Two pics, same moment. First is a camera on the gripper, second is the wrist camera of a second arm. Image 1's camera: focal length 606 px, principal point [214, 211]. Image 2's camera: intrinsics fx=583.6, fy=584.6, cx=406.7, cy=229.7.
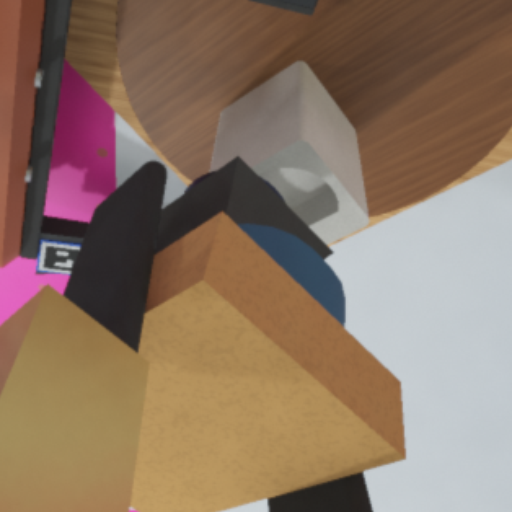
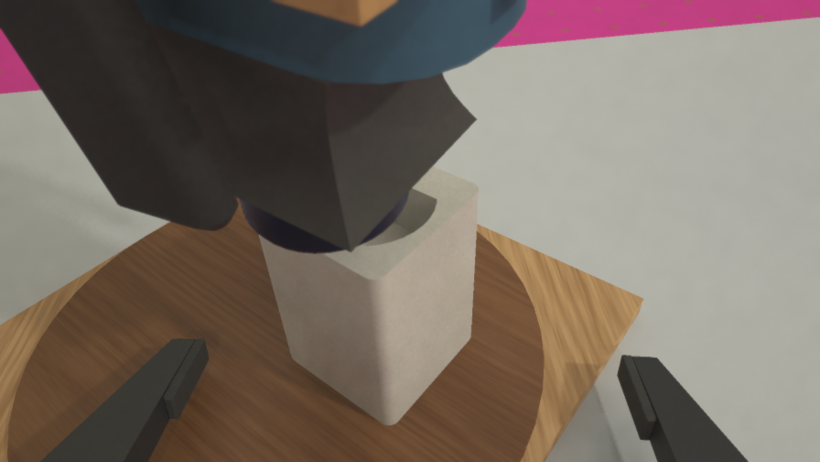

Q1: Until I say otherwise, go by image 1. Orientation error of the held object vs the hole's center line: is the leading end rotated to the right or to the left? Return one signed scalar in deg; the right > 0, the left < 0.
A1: 5
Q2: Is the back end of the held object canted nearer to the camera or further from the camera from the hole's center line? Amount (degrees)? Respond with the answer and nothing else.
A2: 1° nearer
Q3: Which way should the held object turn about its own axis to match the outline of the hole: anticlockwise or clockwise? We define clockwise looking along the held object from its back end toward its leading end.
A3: clockwise
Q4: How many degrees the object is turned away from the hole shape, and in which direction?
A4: 5° counterclockwise
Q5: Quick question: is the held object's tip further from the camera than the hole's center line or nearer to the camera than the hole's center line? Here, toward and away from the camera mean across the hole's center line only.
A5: nearer
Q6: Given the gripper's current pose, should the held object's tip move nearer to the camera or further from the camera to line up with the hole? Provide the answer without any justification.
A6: further
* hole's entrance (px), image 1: [286, 210]
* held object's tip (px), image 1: [234, 212]
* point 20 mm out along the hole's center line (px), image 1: [285, 261]
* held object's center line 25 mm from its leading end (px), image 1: [216, 282]
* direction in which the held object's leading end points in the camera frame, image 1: [0.18, -0.61, 0.77]
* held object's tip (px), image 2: [327, 195]
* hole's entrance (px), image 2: [366, 198]
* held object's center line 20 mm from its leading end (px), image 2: [309, 90]
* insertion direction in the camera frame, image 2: [0.04, 0.76, 0.65]
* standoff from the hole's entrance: 12 mm
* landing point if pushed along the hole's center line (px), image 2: [335, 250]
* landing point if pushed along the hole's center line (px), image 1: [238, 183]
